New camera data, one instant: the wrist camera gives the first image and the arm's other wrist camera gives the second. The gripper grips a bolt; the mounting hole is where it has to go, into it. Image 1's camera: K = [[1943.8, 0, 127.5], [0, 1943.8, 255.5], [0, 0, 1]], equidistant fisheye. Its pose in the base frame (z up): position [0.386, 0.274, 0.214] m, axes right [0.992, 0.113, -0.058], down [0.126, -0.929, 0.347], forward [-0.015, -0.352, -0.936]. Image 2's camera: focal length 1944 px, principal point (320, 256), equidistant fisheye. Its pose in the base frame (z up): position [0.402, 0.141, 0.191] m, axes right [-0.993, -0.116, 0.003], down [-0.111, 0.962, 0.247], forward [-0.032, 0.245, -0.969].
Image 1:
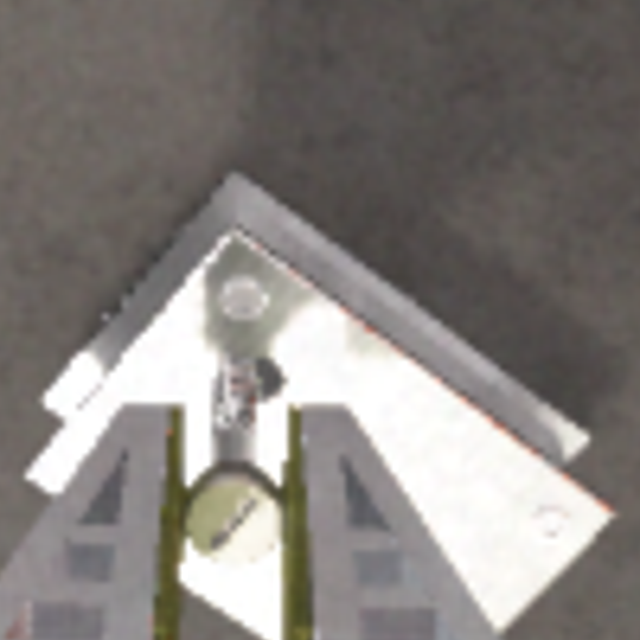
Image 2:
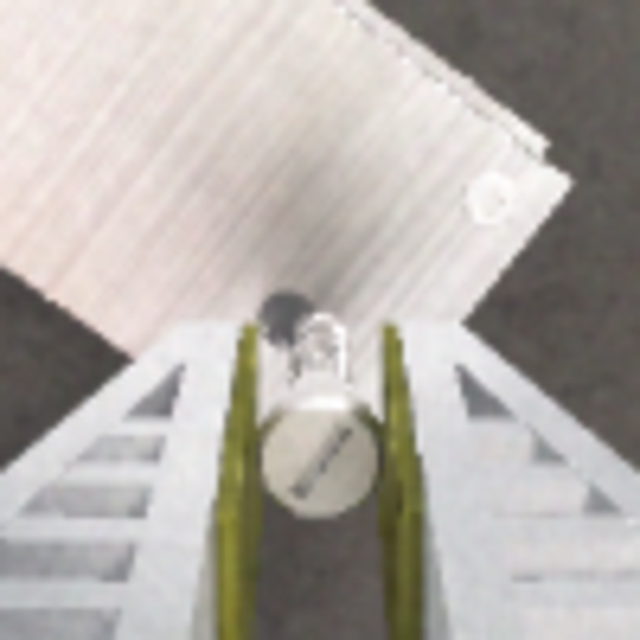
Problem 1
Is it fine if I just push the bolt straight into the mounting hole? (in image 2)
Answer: No. Shift the bolt 3.0 mm to the left and 1.2 mm nearer to the camera. Then slide it straight in.
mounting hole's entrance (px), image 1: (262, 379)
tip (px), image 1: (234, 375)
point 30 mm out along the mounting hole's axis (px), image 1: (263, 510)
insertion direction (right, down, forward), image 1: [0.06, -0.35, 0.94]
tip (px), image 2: (320, 339)
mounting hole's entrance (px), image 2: (287, 320)
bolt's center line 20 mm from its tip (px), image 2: (320, 408)
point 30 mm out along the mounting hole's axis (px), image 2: (282, 431)
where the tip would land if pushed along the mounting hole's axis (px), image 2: (320, 333)
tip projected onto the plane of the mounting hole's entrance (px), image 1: (234, 368)
